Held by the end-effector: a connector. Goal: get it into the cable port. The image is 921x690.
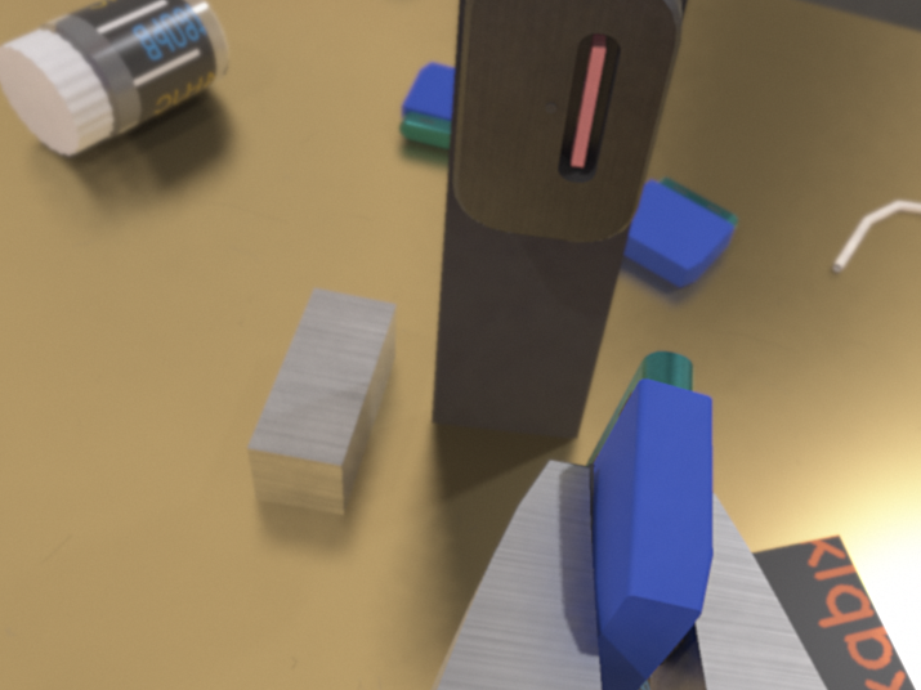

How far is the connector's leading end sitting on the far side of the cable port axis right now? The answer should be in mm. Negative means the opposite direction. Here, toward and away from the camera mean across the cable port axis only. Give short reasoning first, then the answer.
Leading end at (633, 424), cable port at (587, 113)
Gap along the axis ≈ 67.2 mm
Pushed straight in, it lands at (631, 119)
Its miss has a component of 5.9 px away from the camera
Scale that way ≈ 4.8 px/mm
Offset = 5.9 / 4.8 = 1.2 mm
So: 1.2
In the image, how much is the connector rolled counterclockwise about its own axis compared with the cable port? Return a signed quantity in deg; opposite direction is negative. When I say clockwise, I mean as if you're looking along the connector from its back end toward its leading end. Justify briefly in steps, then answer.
Across its leading end, its midline runs from (609, 418) to (657, 431)
Matched to the cable port, that would run from (608, 420) to (658, 428)
So it's rolled about 9° clockwise
So: -9
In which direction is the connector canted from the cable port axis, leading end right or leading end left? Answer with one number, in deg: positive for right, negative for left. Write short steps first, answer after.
Leading end at (633, 424)
30 mm back along its center line: (622, 624)
If it were straight, that would be at (635, 630)
The difference has a component of 13.5 px left
At about 8.65 px/mm, that's 13.5 / 8.65 = 1.6 mm
Its back end leans asin(1.6 / 30) = 3° that way, so its leading end points right
So: 3
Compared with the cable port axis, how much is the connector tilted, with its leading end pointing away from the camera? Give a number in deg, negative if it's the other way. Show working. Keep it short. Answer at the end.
If it were straight, the connector would be seen about 53° from end-on
It's seen about 50° from end-on
Its back end leans 53 - 50 = 3° towards the camera, so its leading end points away from the camera
So: 3
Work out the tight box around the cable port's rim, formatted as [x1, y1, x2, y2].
[555, 30, 623, 184]
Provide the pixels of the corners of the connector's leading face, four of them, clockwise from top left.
(649, 344), (701, 359), (620, 492), (575, 481)
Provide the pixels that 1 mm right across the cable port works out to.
5.7
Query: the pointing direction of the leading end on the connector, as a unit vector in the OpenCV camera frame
[0.05, -0.75, 0.66]
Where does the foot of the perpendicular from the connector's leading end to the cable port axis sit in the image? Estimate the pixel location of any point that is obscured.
(576, 418)
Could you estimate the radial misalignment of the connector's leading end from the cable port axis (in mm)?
7.8 mm
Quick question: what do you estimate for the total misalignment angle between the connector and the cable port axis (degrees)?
4°
